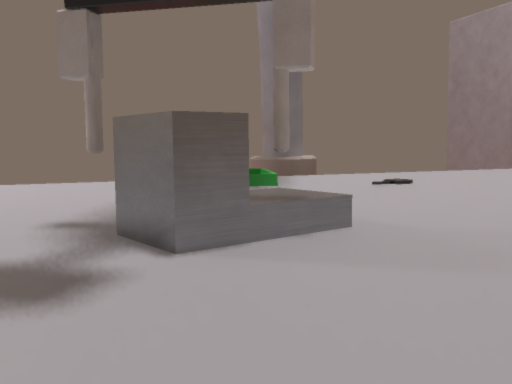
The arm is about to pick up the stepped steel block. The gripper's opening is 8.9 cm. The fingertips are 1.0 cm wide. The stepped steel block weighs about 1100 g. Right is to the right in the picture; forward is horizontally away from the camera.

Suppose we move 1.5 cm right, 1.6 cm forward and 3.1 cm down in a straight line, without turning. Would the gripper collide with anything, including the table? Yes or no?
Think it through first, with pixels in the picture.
Path of the gripper's tip: (184, 153) to (219, 212)
Height above the table: 3.6 cm to 0.4 cm
After 2.5 cm, a finger hits the stepped steel block at (299, 194).
Answer: Yes
